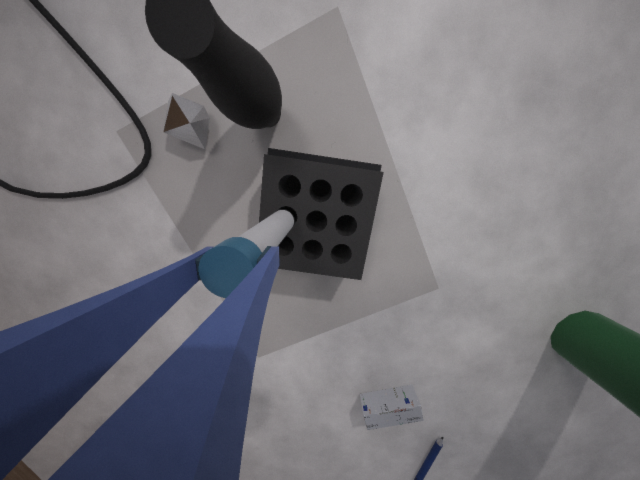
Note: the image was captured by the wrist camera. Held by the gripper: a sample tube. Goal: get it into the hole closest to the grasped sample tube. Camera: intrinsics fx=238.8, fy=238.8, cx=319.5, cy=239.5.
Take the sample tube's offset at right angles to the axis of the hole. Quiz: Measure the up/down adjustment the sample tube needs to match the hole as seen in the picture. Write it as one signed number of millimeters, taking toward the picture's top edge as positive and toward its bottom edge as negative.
+1.3 mm
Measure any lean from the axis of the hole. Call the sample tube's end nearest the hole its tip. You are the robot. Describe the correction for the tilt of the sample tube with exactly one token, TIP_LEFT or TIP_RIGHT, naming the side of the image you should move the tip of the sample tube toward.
TIP_LEFT
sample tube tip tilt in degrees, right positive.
2
